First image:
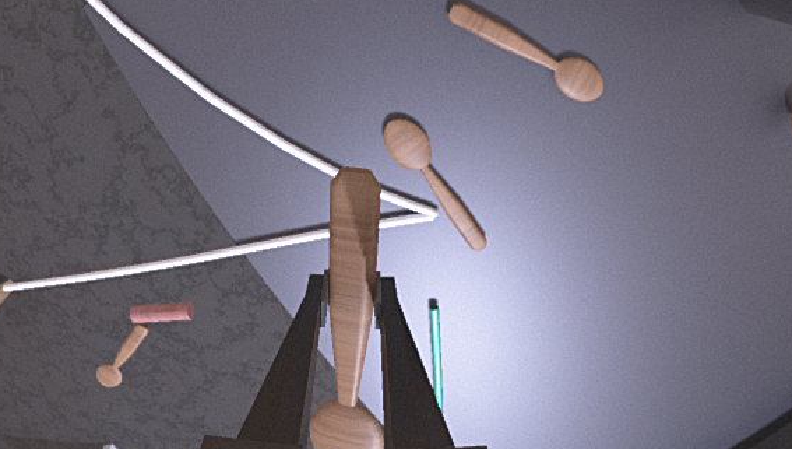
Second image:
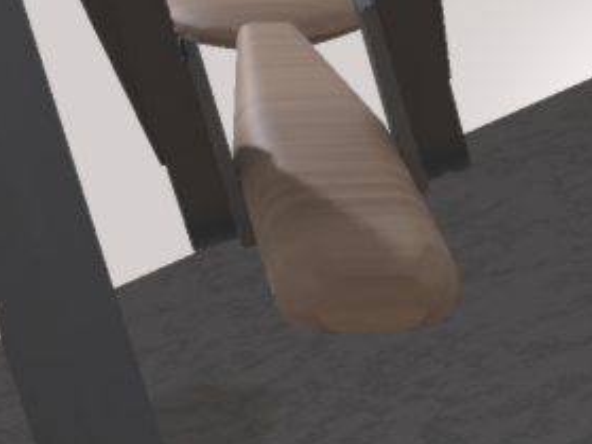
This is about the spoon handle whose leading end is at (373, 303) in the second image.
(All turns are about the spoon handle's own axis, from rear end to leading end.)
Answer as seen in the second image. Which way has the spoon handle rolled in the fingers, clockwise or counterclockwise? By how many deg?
Clockwise, 16°
